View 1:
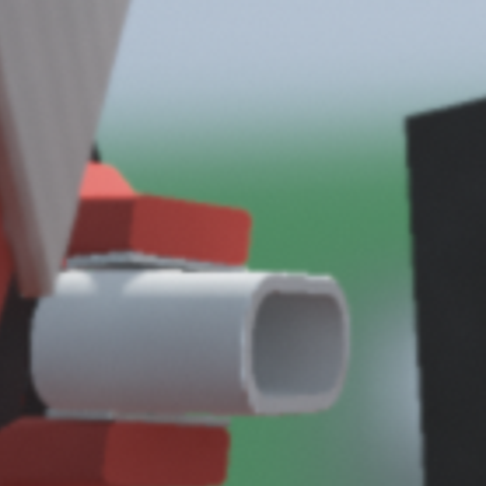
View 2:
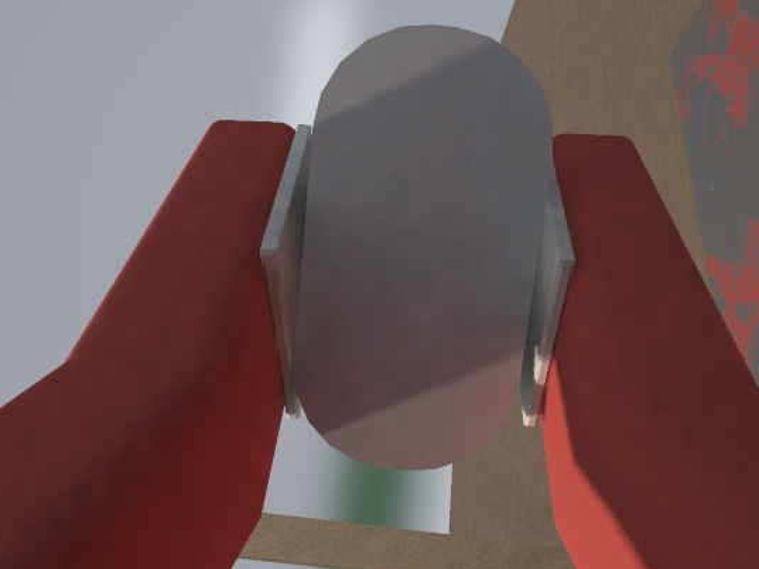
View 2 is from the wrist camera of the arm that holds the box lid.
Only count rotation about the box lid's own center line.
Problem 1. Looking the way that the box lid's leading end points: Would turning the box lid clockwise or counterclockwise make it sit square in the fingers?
Counterclockwise
